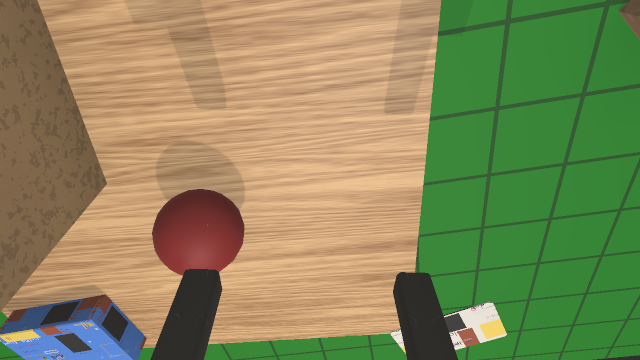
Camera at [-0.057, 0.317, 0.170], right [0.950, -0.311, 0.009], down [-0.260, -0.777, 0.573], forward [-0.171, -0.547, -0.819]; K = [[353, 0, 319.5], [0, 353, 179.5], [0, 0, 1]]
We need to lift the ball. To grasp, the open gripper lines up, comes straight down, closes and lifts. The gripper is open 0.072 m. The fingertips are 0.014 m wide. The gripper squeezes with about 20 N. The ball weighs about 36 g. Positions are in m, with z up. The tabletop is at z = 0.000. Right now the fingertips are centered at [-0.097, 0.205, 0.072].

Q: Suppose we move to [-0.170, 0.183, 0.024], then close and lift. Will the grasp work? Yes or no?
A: No

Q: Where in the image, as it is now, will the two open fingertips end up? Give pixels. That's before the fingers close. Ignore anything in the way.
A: [147, 261] and [268, 263]

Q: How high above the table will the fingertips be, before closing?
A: 0.024 m
